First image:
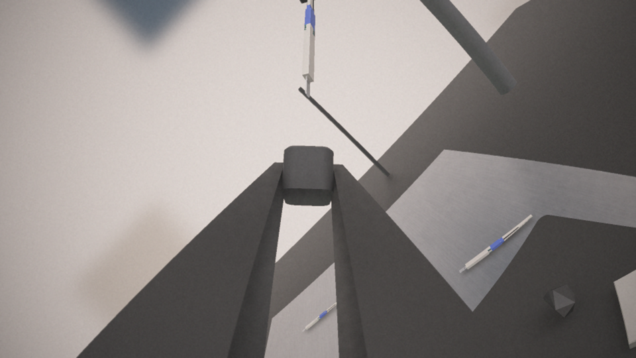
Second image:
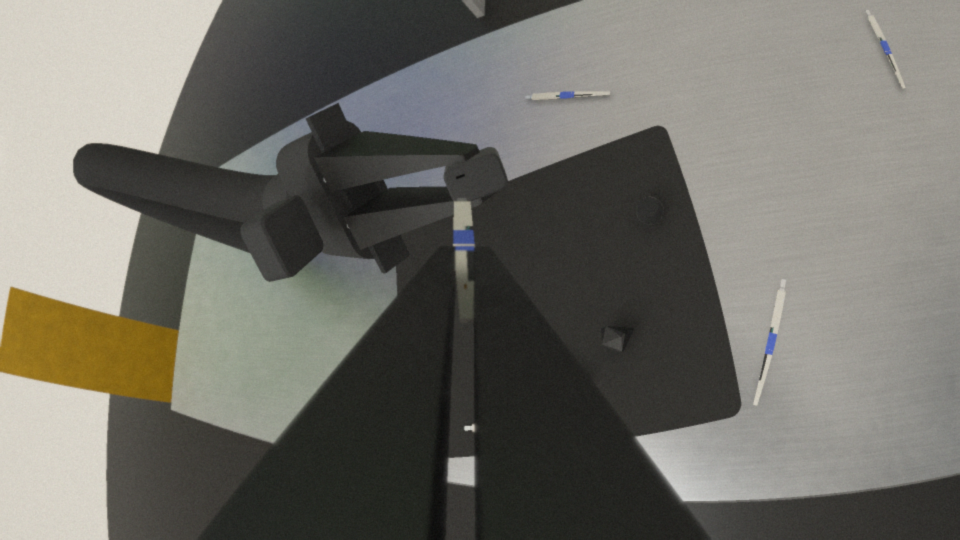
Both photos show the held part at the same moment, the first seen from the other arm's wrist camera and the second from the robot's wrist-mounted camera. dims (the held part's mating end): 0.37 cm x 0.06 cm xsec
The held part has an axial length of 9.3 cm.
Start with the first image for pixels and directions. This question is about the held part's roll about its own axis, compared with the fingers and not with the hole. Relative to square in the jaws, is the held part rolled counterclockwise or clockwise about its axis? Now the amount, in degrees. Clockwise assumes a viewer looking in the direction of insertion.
Can't tell exactly from this view: somewhere between 16 deg clockwise and 13 deg counterclockwise. A closer look or another angle would help.

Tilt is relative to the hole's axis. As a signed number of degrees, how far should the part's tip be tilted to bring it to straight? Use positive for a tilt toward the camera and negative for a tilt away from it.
-2°

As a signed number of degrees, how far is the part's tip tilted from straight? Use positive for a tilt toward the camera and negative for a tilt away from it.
+2°

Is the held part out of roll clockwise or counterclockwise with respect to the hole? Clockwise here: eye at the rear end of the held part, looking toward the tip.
Clockwise

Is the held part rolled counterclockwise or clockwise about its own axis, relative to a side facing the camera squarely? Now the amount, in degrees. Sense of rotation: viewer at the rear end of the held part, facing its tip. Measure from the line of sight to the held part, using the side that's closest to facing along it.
Hard to tell from this view: probably between 62 deg clockwise and 10 deg clockwise. A closer look or another angle would help.

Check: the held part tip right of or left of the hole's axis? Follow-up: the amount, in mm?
3 mm right

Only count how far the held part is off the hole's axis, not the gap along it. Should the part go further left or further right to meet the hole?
left

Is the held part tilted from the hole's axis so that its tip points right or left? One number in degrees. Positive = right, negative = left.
1
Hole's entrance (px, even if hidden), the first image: (298, 152)
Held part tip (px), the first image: (307, 95)
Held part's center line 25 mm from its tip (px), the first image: (309, 50)
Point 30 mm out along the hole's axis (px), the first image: (301, 85)
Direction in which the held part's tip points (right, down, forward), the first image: [-0.01, 0.94, -0.34]
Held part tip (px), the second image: (462, 198)
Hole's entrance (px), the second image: (460, 176)
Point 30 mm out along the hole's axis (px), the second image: (459, 196)
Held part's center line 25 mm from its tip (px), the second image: (462, 218)
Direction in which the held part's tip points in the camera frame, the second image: [-0.04, -0.41, 0.91]
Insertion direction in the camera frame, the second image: [-0.02, -0.43, 0.90]
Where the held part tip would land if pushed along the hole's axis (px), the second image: (462, 181)
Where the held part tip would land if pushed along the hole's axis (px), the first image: (305, 152)
